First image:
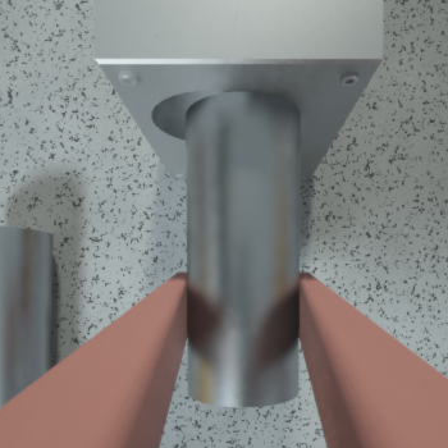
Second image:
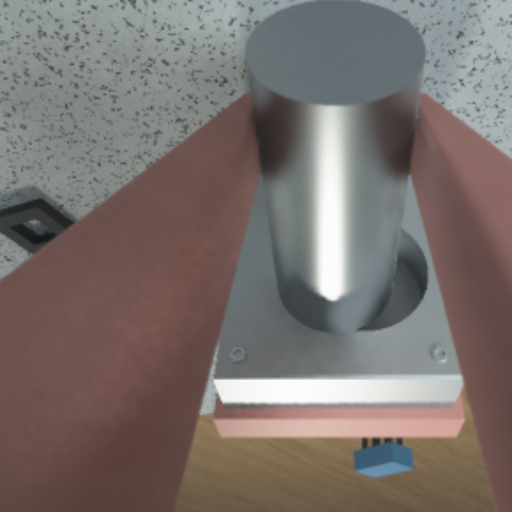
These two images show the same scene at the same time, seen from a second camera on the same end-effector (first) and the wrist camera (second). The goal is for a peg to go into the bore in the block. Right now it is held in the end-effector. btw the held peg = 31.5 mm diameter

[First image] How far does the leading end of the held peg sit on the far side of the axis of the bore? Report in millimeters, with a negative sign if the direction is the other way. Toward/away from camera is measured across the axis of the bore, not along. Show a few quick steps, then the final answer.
The first image: tip at (243, 118), bore at (216, 121)
The second image: tip at (335, 278), bore at (362, 268)
Let g be the gap along the axis, d the offset away from the first image's camera, and s the offset to the right in the first image
s ≈ 7.5 mm
In the first image it looks -1.0 mm out along the axis: 0.93 g + 0.38 d - 0.01 s = -1.0
In the second image it looks -3.0 mm out along the axis: 0.52 g + 0.85 d - 0.05 s = -3.0
Solving: g = 0.4 mm, d = -3.3 mm
Final answer: -3.3
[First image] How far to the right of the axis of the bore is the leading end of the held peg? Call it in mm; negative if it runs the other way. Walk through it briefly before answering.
Tip at (243, 118), bore at (216, 121)
Gap along the axis ≈ 0.4 mm
Pushed straight in, it lands at (243, 117)
Its miss has a component of 26.8 px right
Scale that way ≈ 3.58 px/mm
Offset = 26.8 / 3.58 = 7.5 mm
Final answer: 7.5
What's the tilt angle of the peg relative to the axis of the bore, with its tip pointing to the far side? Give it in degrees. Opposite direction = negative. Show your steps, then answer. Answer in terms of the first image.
If it were straight, the peg would be seen about 67° from end-on
It's seen about 68° from end-on
Its back end leans 68 - 67 = 1° to the far side, so its tip points to the near side
Final answer: -1
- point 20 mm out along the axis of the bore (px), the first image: (216, 193)
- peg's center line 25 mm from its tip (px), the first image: (243, 210)
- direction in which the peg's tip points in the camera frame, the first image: [0.00, -1.00, -0.06]
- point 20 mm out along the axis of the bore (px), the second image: (365, 226)
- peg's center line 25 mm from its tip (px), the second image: (335, 222)
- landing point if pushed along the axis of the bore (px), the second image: (335, 278)
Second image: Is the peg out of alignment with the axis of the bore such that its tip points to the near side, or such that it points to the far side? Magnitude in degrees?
1° to the near side
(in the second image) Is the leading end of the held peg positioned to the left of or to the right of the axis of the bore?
left
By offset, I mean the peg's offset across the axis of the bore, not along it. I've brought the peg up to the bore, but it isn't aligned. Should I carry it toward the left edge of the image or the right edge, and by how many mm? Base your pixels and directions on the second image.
The right edge, 7.4 mm
